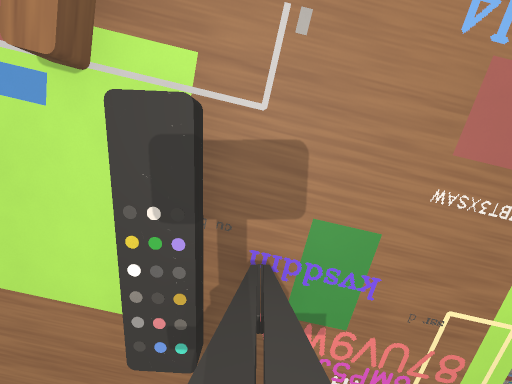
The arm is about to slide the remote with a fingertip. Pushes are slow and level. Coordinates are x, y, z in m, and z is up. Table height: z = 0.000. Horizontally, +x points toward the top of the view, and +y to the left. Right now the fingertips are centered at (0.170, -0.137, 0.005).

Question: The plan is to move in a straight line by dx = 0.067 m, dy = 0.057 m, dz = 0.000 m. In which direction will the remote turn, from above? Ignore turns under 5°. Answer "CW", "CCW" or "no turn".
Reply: CCW
